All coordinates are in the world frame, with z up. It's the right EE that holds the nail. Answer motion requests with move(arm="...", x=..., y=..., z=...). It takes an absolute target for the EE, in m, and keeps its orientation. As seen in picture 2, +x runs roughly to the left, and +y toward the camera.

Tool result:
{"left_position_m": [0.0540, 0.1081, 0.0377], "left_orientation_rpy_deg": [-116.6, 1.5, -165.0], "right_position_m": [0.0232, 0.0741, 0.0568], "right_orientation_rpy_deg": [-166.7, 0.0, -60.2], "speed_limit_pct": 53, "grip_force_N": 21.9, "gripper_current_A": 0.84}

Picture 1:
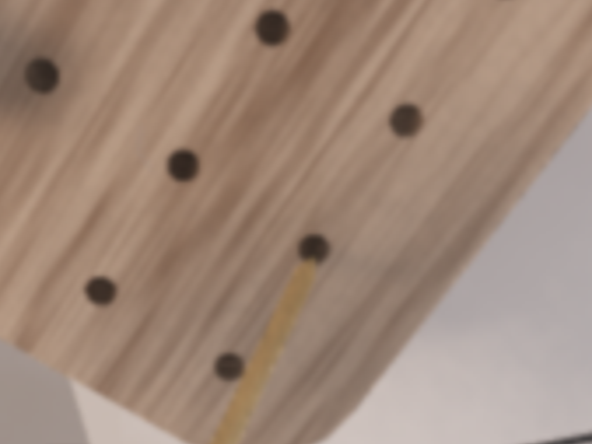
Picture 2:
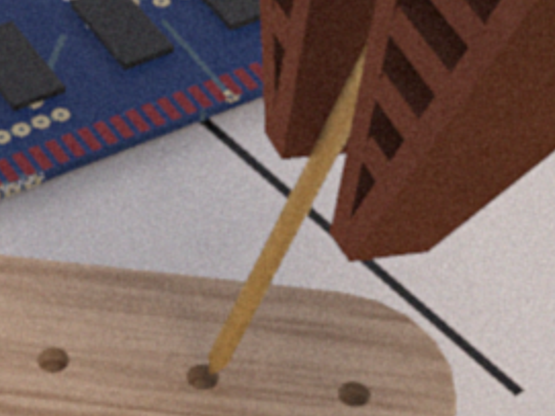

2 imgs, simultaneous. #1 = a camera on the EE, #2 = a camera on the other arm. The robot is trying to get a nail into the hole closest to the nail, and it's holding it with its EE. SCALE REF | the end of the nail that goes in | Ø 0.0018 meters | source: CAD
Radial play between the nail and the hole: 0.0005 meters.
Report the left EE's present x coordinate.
0.0540 m
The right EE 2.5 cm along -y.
move(arm="right", x=0.0232, y=0.0491, z=0.0568)
